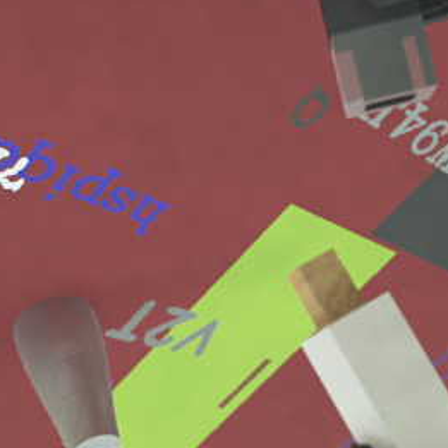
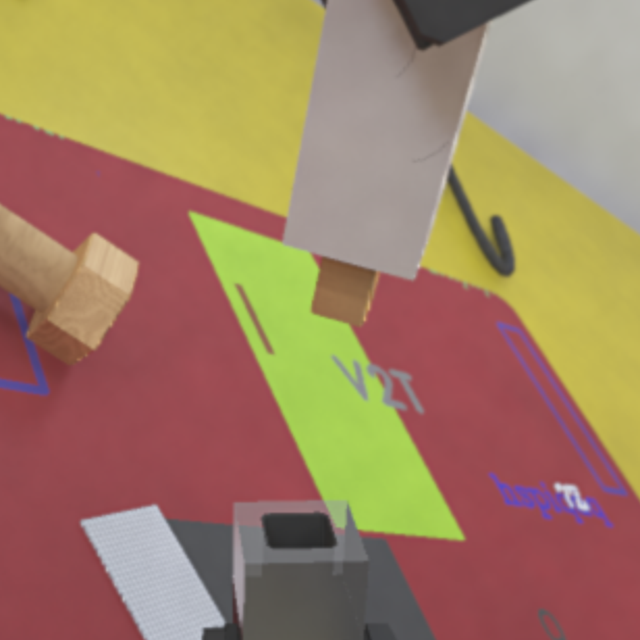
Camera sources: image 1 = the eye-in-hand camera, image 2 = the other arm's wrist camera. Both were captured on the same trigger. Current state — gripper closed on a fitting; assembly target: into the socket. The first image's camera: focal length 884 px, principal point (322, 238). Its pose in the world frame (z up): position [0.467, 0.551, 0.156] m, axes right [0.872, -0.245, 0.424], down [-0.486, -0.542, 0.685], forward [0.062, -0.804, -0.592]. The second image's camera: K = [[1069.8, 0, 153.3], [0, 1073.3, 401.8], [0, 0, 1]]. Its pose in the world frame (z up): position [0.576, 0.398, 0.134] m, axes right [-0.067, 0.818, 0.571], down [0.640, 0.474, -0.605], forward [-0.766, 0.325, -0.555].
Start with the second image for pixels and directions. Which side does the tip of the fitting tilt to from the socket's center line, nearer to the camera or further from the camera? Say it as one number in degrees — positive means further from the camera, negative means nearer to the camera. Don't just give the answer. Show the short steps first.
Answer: If it were straight, the fitting would be seen about 71° from end-on
It's seen about 56° from end-on
Its rear end leans 71 - 56 = 15° nearer to the camera, so its tip points further from the camera
=> +15
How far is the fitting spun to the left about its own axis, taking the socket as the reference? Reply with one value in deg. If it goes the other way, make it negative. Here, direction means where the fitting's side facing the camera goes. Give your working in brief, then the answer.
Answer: Across its tip, its midline runs from (315, 299) to (367, 314)
Matched to the socket, that would run from (314, 305) to (367, 308)
So it's rolled about 21° to the left
=> +21
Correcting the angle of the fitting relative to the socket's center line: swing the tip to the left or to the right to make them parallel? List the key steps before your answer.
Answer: Tip at (341, 306)
30 mm back along its center line: (400, 58)
If it were straight, that would be at (356, 35)
The difference has a component of 42.8 px to the right
At about 10.01 px/mm, that's 42.8 / 10.01 = 4.3 mm
Its rear end leans asin(4.3 / 30) = 8° that way, so its tip points to the left
=> Right
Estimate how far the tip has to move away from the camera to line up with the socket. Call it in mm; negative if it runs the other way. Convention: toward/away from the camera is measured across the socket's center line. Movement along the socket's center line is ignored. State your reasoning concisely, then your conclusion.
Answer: The second image: tip at (341, 306), socket at (298, 530)
The first image: tip at (309, 262), socket at (390, 102)
Let g be the gap along the axis, d the offset away from the second image's camera, and s the offset to the right in the second image
s ≈ 3.6 mm
In the second image it looks 26.1 mm out along the axis: 0.86 g + 0.51 d - 0.01 s = 26.1
In the first image it looks -16.0 mm across the axis (right is positive): -0.97 d + 0.26 s = -16.0
Solving: g = 20.0 mm, d = 17.5 mm
=> -17.5
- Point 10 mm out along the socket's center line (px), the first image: (405, 168)
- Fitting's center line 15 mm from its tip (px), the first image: (364, 355)
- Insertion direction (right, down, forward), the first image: [-0.23, -0.97, 0.00]
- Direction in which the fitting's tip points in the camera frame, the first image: [-0.50, -0.86, 0.10]
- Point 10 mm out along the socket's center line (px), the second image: (301, 448)
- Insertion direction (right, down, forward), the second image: [0.02, 0.91, 0.41]
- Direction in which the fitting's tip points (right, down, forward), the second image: [-0.08, 0.75, 0.65]
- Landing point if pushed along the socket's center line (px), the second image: (332, 460)
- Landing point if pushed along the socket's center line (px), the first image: (276, 123)
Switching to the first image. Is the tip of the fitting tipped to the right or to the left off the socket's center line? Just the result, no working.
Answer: Left
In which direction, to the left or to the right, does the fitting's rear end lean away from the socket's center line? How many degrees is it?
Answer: Right, 17 degrees
